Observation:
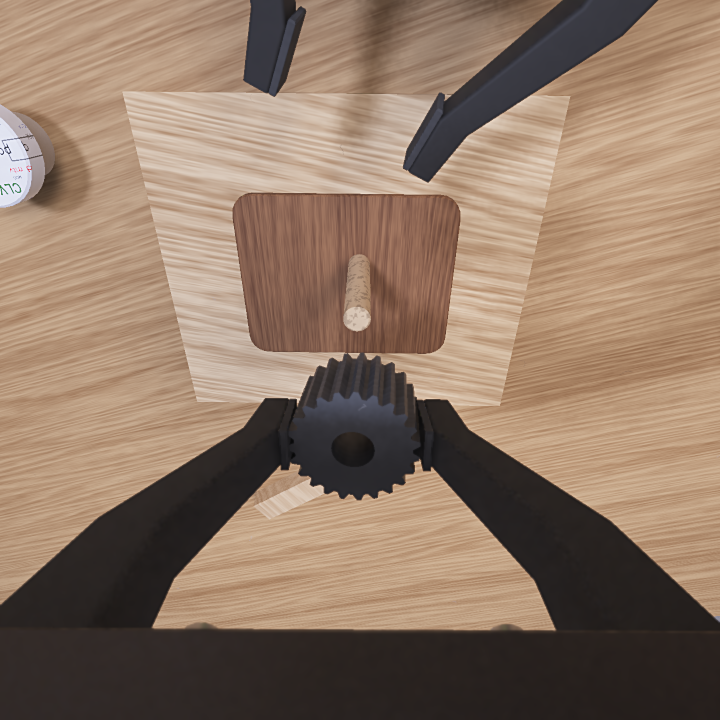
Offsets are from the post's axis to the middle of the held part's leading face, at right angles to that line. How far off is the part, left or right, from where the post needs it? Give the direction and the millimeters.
1.8 mm right

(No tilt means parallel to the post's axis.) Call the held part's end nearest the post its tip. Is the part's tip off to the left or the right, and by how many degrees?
The right, 4°

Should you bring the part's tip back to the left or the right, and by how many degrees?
The left, 4°

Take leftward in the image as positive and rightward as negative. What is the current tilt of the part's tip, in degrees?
-4°

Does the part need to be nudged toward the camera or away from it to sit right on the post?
Toward it

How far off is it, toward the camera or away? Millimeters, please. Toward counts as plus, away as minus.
-1.5 mm

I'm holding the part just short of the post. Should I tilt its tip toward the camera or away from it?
Toward the camera.

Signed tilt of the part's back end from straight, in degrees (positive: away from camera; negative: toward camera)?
-6°

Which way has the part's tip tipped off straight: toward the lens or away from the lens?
Away from the lens, by 6°.
